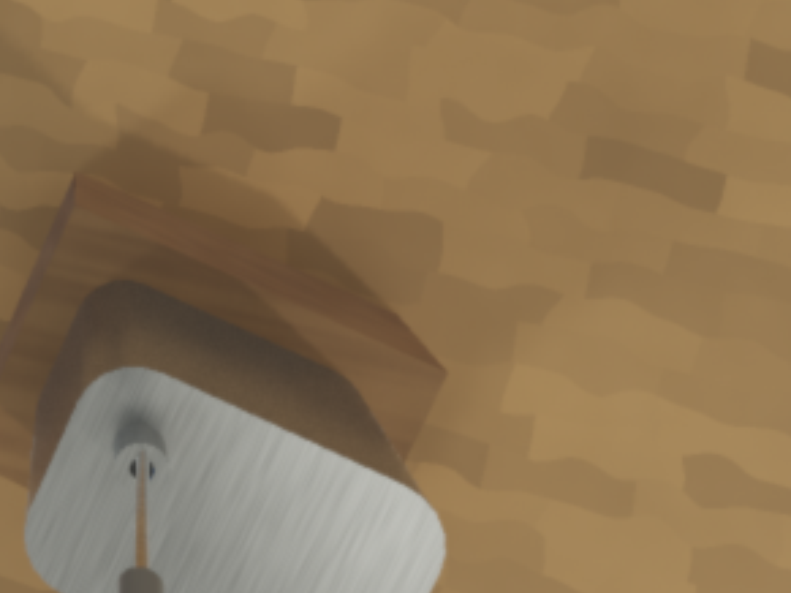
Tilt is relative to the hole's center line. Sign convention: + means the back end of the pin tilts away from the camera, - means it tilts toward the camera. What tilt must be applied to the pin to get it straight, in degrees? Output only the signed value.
-9

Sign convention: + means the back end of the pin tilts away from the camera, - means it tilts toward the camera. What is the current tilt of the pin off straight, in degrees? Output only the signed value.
+9

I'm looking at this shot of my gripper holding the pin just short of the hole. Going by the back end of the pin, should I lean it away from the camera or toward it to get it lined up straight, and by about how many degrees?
Toward the camera, 9°

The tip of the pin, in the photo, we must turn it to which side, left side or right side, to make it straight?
left

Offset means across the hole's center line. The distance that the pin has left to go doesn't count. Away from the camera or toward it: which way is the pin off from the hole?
toward
